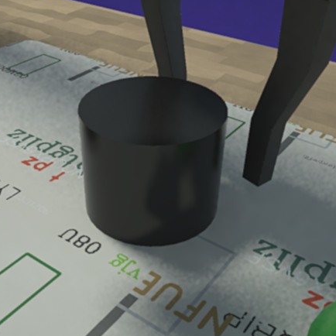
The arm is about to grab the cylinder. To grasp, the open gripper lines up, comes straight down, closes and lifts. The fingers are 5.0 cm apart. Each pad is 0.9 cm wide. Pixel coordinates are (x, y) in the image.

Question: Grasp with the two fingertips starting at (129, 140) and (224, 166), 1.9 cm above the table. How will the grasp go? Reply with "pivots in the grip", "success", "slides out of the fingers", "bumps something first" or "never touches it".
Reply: bumps something first
